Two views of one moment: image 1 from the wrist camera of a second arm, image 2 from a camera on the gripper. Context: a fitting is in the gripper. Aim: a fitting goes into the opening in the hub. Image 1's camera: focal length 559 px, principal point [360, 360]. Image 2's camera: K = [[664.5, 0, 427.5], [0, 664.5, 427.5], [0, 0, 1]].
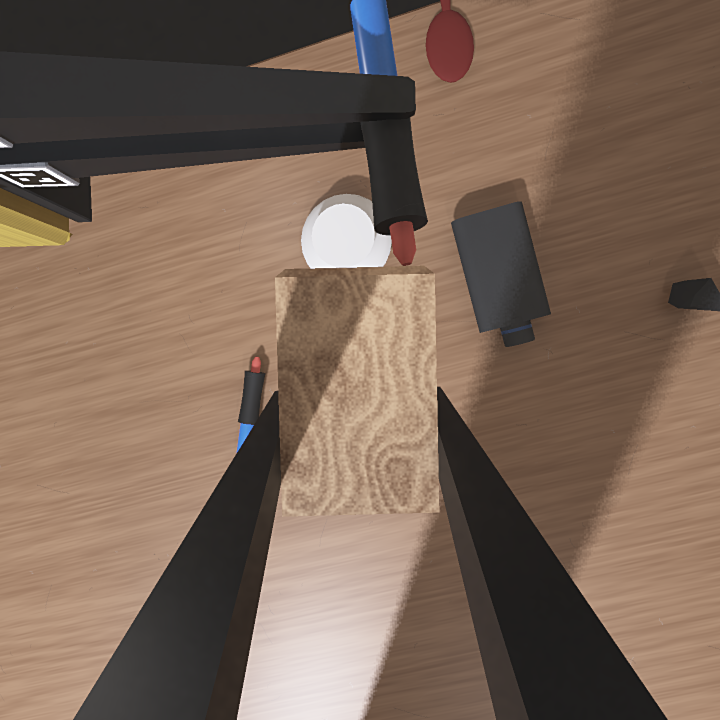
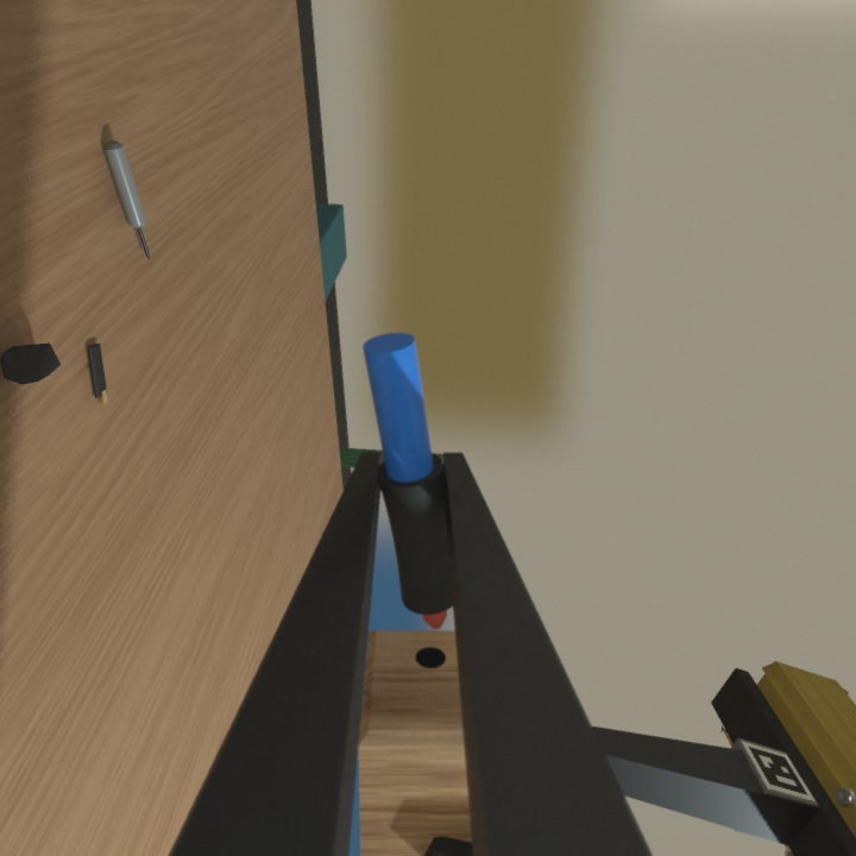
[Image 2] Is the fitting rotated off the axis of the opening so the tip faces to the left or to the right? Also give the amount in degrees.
9° right

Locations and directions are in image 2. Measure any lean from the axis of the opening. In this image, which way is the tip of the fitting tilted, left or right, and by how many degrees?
Right, 9 degrees
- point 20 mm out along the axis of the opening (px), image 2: [433, 578]
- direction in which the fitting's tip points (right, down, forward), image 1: [0.13, 0.98, -0.12]
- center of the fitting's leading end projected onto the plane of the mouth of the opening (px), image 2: [436, 635]
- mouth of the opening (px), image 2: [430, 657]
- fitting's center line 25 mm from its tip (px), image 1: [391, 163]
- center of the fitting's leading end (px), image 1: [406, 264]
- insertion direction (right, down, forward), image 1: [0.02, 1.00, 0.04]
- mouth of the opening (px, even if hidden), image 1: [377, 277]
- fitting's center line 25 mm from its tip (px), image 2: [421, 535]

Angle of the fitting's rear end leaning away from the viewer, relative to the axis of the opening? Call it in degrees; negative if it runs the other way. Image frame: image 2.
-7

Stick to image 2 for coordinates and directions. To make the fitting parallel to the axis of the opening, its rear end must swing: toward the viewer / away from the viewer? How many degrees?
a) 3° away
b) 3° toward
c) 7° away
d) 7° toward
c
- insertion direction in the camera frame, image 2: [-0.03, 0.92, 0.38]
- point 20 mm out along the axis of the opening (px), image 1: [375, 192]
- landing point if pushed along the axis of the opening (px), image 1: [406, 276]

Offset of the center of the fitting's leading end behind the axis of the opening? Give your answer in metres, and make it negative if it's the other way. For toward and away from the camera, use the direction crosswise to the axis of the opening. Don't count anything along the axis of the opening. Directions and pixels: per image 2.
0.0069

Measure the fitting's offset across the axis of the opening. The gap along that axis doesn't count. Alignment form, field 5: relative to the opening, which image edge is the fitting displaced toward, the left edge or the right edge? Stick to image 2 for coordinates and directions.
Right edge

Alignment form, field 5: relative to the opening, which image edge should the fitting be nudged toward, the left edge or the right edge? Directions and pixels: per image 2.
Left edge
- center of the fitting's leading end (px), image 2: [436, 625]

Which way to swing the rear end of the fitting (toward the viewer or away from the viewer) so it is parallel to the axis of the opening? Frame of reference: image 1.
toward
